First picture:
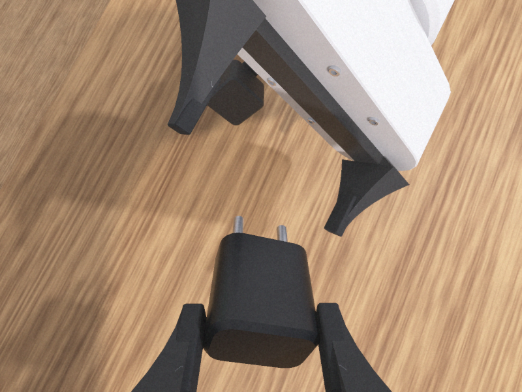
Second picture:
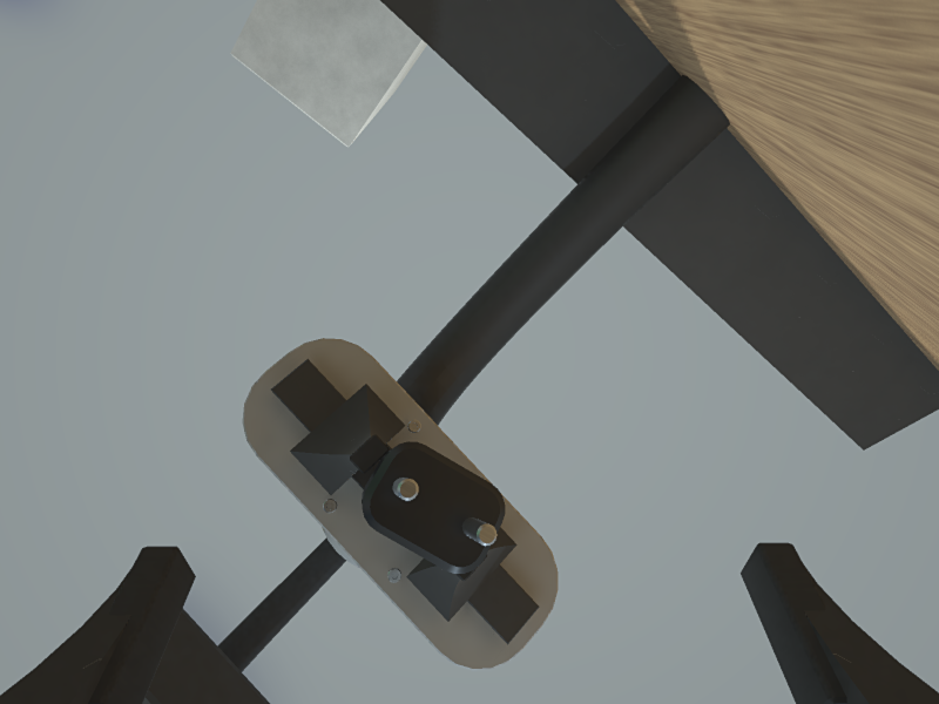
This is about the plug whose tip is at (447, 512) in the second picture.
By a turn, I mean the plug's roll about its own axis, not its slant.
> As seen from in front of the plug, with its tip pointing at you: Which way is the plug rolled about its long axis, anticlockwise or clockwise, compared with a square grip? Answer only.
Anticlockwise
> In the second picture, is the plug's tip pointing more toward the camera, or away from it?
Toward
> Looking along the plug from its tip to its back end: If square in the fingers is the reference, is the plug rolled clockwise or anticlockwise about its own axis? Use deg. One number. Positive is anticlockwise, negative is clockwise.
+16
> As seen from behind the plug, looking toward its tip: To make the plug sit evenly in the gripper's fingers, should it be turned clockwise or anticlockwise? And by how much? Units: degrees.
16 degrees anticlockwise
